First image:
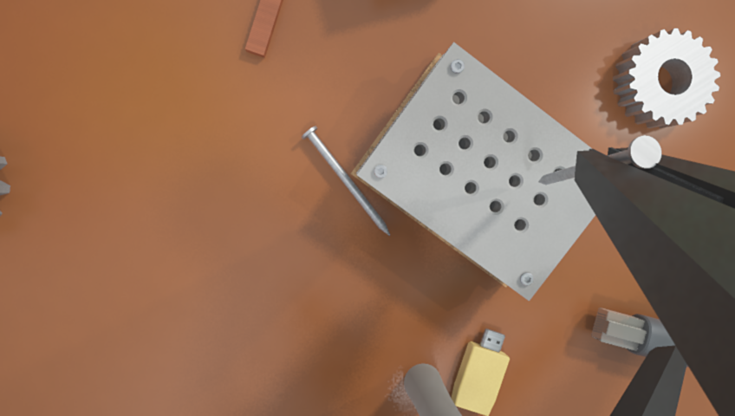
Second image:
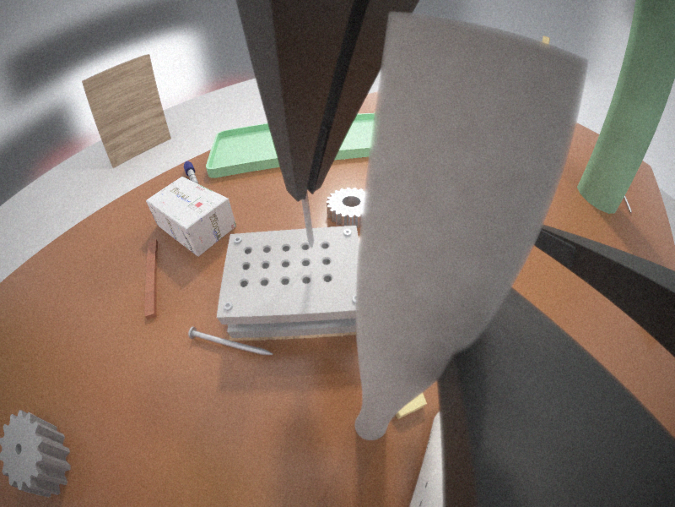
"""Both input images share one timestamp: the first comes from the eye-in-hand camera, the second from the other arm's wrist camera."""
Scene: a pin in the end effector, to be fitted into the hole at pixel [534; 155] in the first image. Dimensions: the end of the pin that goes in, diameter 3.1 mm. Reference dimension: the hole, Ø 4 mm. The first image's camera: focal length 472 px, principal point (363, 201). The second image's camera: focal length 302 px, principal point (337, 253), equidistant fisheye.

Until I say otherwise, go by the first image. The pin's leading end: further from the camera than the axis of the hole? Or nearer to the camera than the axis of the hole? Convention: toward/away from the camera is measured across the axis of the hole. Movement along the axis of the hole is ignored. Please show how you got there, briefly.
The first image: tip at (538, 181), hole at (534, 155)
The second image: tip at (312, 247), hole at (305, 246)
Let g be the gap along the axis, d the offset away from the first image's camera, and s the offset downward in the first image
s ≈ 8.3 mm
In the first image it looks 1.3 mm out along the axis: 0.36 g + 0.93 d - 0.07 s = 1.3
In the second image it looks -1.1 mm out along the axis: 0.65 g + 0.36 d - 0.67 s = -1.1
Solving: g = 7.3 mm, d = -0.8 mm
Answer: Nearer
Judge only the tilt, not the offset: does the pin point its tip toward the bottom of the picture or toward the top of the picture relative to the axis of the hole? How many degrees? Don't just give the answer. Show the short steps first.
Tip at (538, 181)
30 mm back along its center line: (594, 166)
If it were straight, that would be at (586, 187)
The difference has a component of 21.6 px toward the top of the picture
At about 4.02 px/mm, that's 21.6 / 4.02 = 5.4 mm
Its rear end leans asin(5.4 / 30) = 10° that way, so its tip points toward the bottom of the picture
Answer: Down, 10 degrees
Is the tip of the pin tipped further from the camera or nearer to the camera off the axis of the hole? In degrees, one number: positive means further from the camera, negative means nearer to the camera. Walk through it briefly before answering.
Tip at (538, 181)
30 mm back along its center line: (594, 166)
If it were straight, that would be at (586, 187)
The difference has a component of 7.5 px further from the camera
At about 3.95 px/mm, that's 7.5 / 3.95 = 1.9 mm
Its rear end leans asin(1.9 / 30) = 4° that way, so its tip points nearer to the camera
Answer: -4
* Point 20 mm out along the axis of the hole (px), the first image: (561, 154)
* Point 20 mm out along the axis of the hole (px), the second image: (302, 219)
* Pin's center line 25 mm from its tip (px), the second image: (305, 204)
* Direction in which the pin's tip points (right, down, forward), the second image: [0.06, 0.75, 0.65]
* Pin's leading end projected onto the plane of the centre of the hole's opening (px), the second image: (313, 257)
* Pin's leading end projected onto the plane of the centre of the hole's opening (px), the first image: (530, 180)
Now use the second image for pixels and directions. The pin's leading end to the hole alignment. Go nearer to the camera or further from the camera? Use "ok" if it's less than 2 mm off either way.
Further
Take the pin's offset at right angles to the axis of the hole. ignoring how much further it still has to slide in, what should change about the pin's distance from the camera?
make it farther
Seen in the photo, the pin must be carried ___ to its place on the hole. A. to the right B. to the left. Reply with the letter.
B
